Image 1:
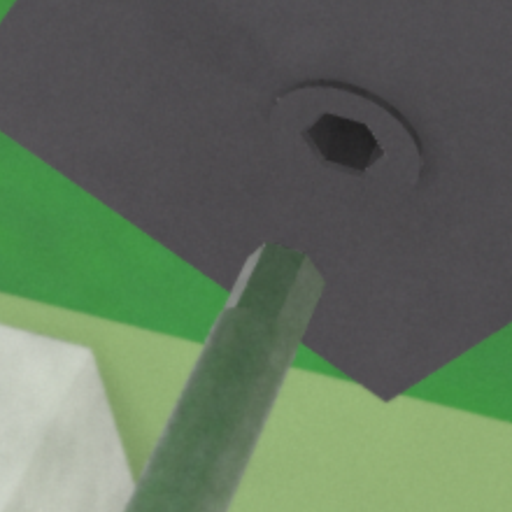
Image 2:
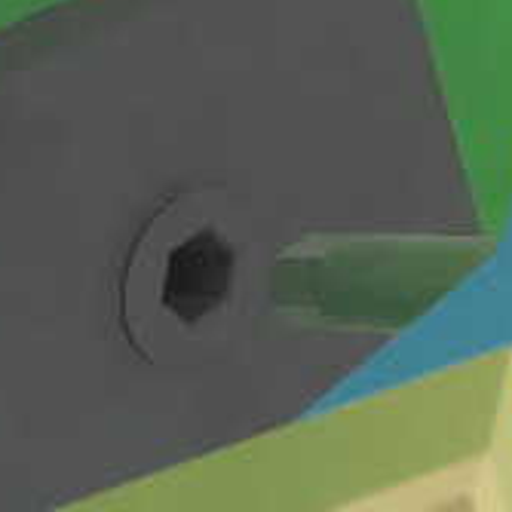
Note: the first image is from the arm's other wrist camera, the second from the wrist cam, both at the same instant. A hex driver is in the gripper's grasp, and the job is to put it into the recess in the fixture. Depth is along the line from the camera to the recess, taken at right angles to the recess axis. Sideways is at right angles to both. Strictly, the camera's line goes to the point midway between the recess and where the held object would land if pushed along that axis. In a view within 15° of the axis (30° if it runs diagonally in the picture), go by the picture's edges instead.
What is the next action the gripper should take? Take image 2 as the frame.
It's lined up and straight, so slide it straight in.
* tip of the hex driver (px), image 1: (288, 266)
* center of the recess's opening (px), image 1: (343, 145)
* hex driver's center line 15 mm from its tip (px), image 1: (239, 373)
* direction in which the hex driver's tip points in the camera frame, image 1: [0.40, -0.58, 0.71]
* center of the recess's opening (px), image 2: (200, 275)
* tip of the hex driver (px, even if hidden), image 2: (297, 279)
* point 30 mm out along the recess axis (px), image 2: (355, 282)
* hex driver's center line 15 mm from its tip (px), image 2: (380, 283)
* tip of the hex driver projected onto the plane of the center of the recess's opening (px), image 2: (200, 276)
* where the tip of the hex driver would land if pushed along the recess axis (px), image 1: (343, 145)
